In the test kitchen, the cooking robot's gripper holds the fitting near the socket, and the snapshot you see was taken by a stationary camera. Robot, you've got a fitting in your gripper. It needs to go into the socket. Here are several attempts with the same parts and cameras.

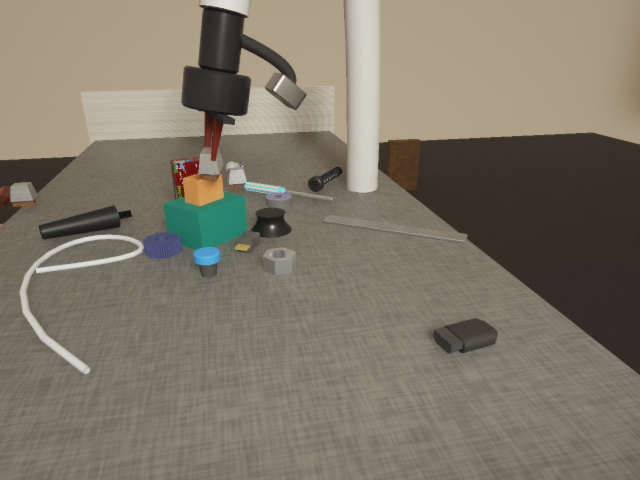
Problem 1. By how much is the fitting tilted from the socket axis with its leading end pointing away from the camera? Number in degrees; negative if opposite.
+7
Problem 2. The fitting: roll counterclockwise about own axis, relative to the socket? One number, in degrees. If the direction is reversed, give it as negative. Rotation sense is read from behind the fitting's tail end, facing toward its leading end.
+35
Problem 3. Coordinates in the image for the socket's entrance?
[202, 176]

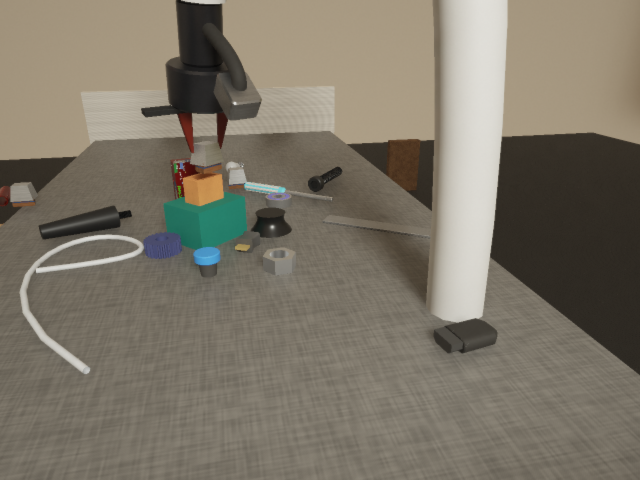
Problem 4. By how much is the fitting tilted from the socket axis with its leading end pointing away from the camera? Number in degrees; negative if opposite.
-1
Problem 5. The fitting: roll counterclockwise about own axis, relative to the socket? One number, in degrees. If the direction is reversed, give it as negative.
+6
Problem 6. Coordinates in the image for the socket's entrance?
[202, 176]

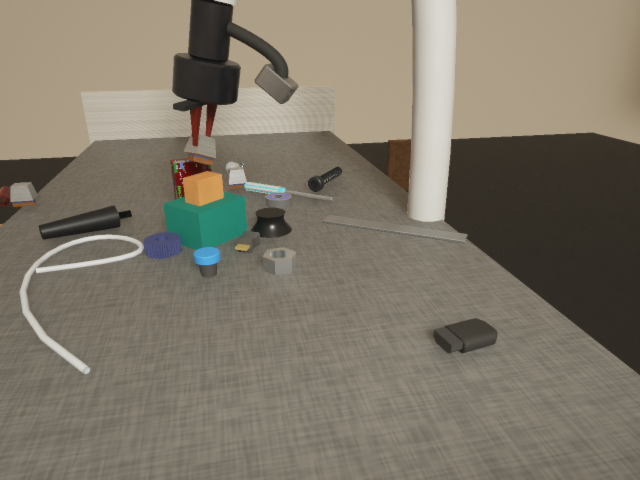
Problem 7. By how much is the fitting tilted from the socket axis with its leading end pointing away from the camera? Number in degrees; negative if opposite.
-16
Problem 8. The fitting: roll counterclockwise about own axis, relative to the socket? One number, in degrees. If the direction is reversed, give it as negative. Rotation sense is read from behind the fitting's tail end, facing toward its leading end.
-2
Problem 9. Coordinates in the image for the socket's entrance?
[202, 176]

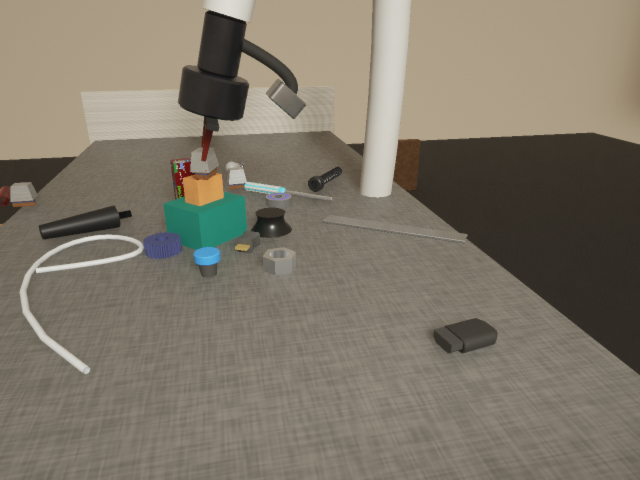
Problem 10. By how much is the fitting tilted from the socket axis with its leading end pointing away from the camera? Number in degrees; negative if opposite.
+2
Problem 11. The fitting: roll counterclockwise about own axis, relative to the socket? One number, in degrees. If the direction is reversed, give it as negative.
+24
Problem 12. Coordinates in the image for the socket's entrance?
[202, 176]

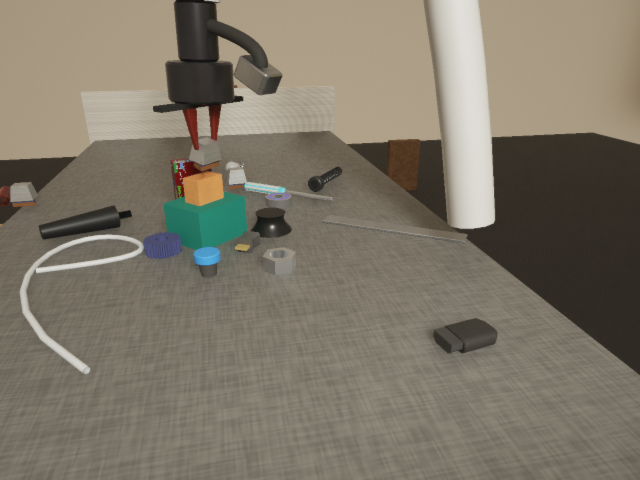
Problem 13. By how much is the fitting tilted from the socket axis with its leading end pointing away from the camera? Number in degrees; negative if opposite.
+8
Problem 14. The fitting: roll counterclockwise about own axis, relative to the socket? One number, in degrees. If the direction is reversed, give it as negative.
+4
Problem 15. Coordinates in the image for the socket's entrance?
[202, 176]

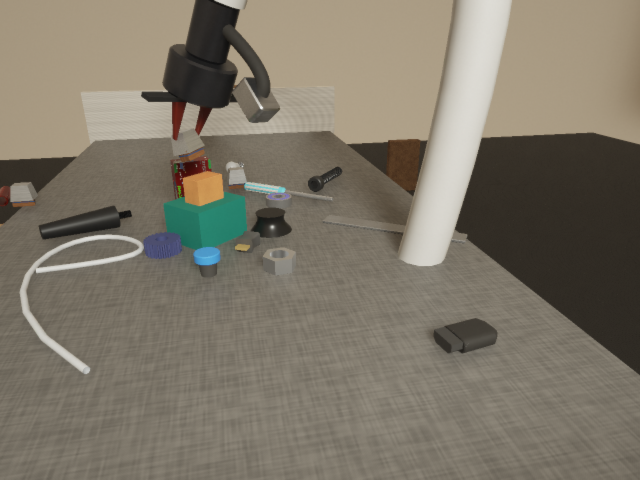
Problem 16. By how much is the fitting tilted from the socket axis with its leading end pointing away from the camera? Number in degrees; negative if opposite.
-5
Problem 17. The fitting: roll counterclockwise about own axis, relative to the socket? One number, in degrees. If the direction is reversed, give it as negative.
+13
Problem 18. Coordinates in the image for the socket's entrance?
[202, 176]

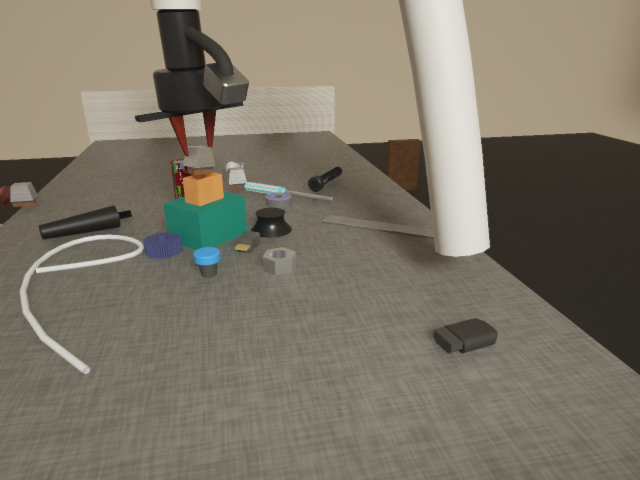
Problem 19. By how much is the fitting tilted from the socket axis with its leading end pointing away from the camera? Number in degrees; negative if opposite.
-6
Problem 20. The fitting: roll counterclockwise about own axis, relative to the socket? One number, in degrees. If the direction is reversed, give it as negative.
+1
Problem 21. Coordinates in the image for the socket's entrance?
[202, 176]
